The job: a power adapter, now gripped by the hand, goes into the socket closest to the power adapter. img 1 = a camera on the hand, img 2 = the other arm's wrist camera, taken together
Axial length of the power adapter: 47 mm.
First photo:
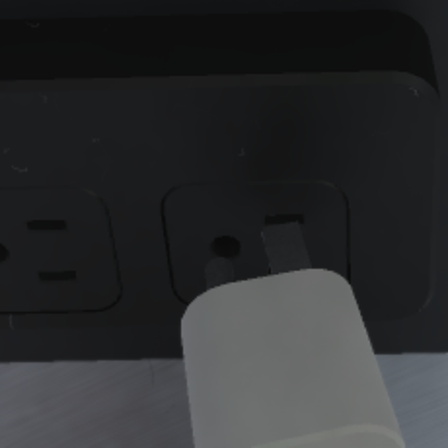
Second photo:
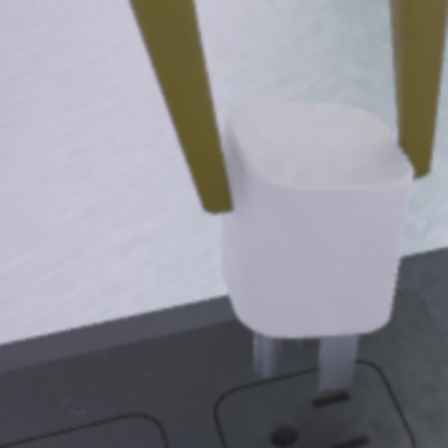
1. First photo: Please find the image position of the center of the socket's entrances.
[257, 247]
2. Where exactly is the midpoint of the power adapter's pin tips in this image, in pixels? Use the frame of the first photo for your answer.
[252, 260]
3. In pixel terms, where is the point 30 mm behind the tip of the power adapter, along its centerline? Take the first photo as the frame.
[284, 403]
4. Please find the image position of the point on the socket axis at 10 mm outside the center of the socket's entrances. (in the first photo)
[254, 288]
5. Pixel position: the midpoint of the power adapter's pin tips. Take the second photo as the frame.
[297, 368]
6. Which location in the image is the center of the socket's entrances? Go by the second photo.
[313, 427]
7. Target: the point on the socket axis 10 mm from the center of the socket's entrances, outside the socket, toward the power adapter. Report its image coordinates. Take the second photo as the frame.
[307, 391]
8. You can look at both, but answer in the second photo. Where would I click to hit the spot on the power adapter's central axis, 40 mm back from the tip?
[315, 179]
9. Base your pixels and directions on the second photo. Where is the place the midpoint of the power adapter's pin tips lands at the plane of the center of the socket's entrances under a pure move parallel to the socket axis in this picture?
[304, 404]
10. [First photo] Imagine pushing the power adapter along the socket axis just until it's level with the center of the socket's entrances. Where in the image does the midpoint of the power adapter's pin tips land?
[255, 220]
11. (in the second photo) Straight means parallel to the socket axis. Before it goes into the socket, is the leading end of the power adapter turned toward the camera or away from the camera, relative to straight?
toward
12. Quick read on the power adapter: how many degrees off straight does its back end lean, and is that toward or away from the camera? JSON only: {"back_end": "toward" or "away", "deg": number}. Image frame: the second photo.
{"back_end": "away", "deg": 3}
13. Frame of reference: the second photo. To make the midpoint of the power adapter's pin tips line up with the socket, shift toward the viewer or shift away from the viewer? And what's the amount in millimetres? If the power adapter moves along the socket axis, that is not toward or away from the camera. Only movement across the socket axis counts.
Toward, 6.6 mm
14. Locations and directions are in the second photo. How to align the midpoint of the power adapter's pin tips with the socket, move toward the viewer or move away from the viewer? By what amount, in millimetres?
Toward, 6.6 mm
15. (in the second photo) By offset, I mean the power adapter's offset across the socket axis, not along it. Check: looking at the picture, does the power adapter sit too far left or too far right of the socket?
Too far left
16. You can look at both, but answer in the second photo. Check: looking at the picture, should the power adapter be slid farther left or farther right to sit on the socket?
Farther right
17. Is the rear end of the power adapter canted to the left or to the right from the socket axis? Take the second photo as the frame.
Right
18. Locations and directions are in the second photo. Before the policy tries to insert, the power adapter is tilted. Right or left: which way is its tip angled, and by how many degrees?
Left, 12 degrees
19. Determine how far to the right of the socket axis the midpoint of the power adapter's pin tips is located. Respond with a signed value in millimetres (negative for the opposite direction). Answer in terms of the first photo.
-0.8
